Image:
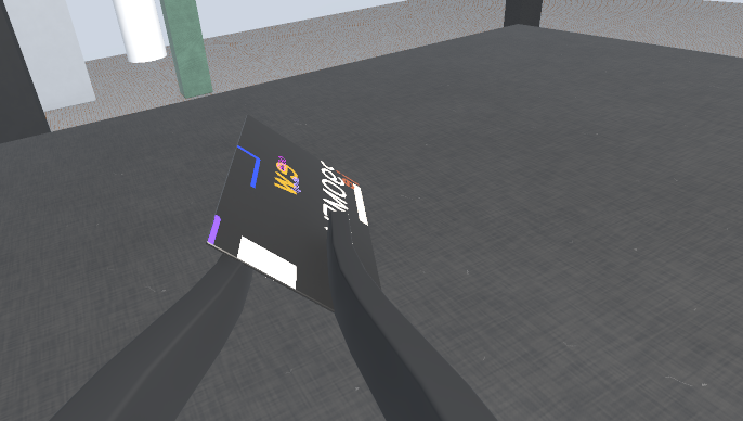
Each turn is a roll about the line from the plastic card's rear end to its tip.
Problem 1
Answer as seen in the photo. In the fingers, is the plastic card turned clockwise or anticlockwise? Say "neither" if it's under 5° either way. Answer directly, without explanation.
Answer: Clockwise
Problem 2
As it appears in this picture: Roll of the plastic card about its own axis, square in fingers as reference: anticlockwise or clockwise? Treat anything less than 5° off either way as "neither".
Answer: Clockwise
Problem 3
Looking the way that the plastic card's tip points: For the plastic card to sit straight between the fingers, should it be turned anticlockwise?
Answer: Yes
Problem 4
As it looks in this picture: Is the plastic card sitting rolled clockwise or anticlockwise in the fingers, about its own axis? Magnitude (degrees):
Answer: 31° clockwise
